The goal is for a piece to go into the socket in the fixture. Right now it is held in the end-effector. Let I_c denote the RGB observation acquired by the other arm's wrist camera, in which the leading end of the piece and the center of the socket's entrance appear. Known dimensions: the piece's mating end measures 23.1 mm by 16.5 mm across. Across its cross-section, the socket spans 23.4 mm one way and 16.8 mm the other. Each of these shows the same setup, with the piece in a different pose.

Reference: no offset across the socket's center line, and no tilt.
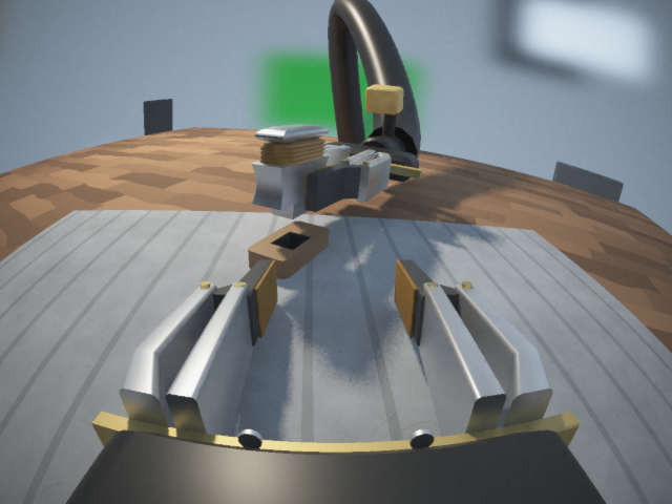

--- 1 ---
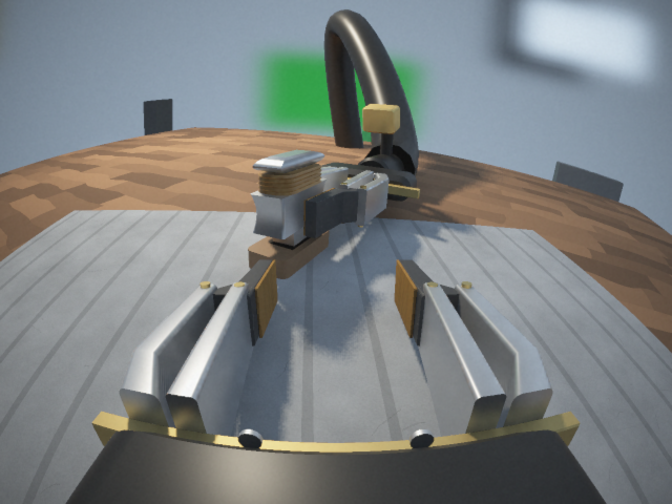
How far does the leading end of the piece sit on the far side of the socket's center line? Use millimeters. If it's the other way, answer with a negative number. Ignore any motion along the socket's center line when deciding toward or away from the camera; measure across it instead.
-3.0

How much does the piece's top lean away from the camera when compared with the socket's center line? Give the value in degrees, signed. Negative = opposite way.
1.1

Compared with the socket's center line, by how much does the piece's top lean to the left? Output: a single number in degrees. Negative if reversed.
2.1

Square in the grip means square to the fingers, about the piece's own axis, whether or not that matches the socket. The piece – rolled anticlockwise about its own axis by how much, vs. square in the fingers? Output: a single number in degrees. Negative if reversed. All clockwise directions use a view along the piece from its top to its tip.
1.7

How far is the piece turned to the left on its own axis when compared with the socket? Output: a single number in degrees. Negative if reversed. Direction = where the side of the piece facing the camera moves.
-1.7

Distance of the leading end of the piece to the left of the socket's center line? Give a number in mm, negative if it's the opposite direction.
-0.7

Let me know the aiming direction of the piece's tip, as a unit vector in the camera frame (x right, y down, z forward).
[-0.04, 0.90, 0.43]

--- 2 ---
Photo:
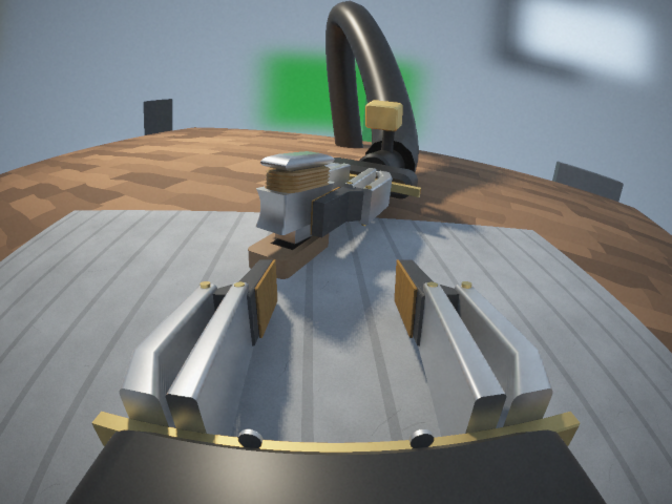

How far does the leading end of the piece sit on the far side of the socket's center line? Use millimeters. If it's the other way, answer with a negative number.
1.3

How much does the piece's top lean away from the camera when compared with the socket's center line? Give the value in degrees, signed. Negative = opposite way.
2.6

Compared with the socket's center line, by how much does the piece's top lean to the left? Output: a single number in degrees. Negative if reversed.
-1.7

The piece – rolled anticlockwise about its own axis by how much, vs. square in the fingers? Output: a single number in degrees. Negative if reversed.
-5.3

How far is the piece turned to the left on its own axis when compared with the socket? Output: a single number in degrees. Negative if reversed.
4.5

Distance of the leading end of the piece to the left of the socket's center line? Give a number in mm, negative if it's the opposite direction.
-2.6

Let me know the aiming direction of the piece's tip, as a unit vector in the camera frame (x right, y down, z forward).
[-0.10, 0.91, 0.40]

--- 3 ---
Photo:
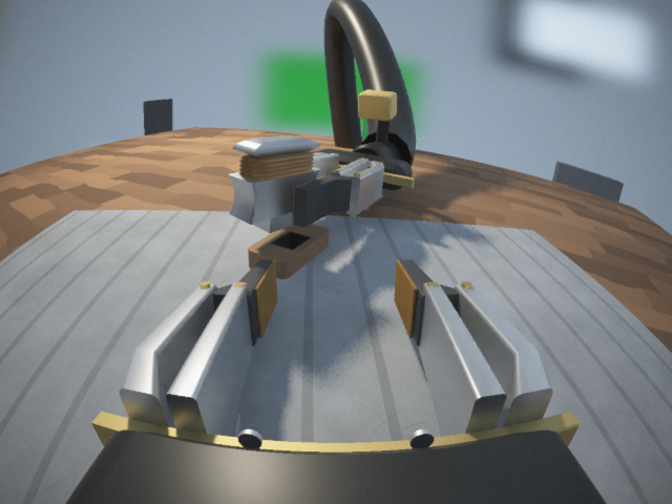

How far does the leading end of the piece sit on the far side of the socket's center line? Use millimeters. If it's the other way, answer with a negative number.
-4.9

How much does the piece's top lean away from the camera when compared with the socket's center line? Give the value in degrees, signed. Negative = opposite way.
-1.8

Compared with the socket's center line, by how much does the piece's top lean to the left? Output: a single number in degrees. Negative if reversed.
-2.4

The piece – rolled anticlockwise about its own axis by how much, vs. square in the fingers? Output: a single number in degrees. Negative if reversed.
-11.9

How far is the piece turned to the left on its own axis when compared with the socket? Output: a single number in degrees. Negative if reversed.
11.9

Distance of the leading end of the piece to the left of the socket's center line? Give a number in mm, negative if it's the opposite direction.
11.4

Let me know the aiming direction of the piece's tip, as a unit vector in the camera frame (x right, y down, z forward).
[-0.12, 0.88, 0.46]
